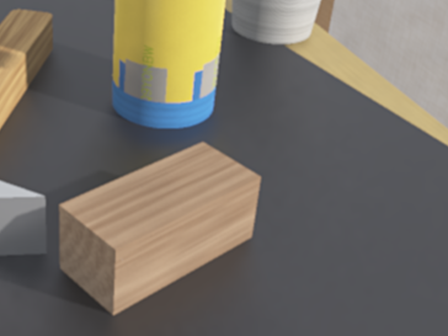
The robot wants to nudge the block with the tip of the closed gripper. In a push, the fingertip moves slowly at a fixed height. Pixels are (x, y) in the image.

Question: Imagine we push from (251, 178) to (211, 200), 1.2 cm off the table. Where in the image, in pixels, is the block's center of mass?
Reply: (161, 221)

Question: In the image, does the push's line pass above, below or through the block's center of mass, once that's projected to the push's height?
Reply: Through it

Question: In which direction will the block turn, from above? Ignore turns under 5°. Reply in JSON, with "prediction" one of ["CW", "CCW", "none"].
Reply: {"prediction": "none"}
